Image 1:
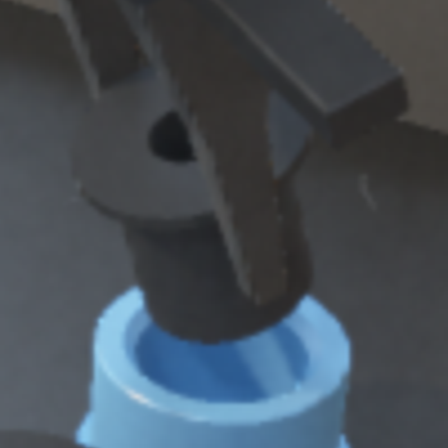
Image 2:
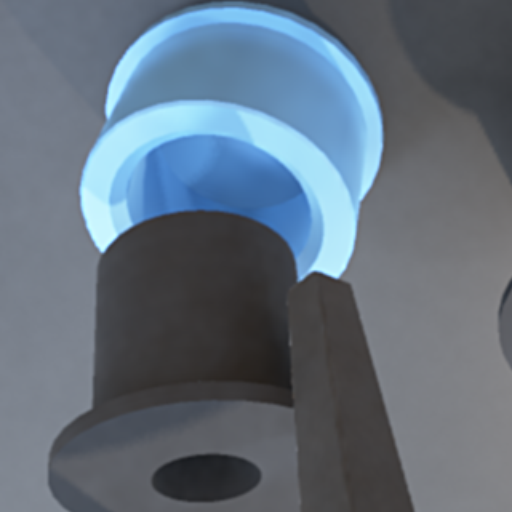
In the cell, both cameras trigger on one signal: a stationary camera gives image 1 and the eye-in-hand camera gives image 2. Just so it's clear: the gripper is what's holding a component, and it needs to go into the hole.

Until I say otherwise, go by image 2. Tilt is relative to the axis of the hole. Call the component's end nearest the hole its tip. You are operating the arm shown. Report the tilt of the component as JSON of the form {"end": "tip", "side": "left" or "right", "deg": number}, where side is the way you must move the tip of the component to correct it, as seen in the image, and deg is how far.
{"end": "tip", "side": "right", "deg": 15.8}
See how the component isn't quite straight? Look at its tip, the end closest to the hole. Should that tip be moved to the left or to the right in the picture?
Right
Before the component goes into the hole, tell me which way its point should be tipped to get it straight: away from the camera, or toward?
Away
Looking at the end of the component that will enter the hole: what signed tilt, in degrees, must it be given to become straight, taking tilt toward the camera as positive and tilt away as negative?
-6.6°
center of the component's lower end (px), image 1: (227, 282)
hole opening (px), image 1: (222, 344)
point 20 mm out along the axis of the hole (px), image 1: (233, 221)
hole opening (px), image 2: (215, 221)
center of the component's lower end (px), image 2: (197, 275)
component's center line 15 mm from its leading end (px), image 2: (202, 383)
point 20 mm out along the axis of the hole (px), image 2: (180, 334)
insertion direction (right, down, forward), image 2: [0.18, -0.66, 0.73]
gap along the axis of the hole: 10.1 mm
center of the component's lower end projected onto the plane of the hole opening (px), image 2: (213, 222)
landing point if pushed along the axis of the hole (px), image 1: (222, 343)
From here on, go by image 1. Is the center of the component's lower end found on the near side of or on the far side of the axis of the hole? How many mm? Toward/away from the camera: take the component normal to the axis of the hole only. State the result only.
far side, 0.2 mm
